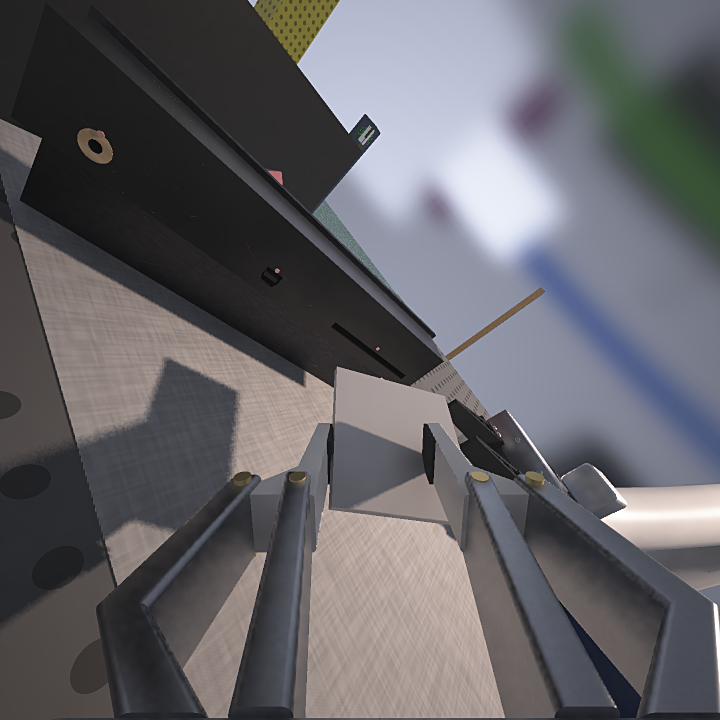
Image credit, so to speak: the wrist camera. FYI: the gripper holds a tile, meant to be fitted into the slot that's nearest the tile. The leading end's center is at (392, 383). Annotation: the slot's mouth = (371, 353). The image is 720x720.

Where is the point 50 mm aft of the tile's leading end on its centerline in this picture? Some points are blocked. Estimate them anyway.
(405, 480)
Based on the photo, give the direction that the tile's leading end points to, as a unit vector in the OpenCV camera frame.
[-0.03, -0.70, 0.71]
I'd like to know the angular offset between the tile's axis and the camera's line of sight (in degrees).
49°
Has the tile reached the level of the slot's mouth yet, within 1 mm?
No
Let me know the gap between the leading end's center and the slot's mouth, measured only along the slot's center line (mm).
31 mm
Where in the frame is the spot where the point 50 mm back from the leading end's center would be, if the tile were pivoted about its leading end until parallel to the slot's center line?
(420, 476)
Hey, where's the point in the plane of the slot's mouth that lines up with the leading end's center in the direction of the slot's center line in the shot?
(381, 346)
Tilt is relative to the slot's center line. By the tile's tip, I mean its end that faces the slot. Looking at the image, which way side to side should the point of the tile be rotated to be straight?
Left
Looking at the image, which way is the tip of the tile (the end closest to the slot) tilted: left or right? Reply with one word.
right
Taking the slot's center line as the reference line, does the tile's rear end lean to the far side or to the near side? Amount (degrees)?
Far side, 2°
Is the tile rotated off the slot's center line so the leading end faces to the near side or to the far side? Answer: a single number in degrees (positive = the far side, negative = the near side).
-2
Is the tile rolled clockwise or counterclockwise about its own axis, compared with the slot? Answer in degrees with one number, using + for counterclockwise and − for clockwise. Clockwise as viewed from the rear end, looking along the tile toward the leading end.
+23
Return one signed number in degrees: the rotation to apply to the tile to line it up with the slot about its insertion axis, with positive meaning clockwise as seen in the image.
23
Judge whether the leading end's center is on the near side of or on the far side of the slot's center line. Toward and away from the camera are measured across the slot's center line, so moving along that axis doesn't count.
Near side
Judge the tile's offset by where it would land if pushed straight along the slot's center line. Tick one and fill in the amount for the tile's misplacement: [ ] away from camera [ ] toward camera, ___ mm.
Toward camera, 3 mm
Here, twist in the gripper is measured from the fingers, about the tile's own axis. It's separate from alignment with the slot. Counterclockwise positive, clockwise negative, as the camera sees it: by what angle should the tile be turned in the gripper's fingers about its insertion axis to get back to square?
23°
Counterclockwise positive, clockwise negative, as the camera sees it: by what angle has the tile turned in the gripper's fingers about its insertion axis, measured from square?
-23°
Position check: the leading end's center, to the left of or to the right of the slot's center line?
Right
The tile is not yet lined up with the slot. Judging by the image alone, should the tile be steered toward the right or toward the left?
Toward the left
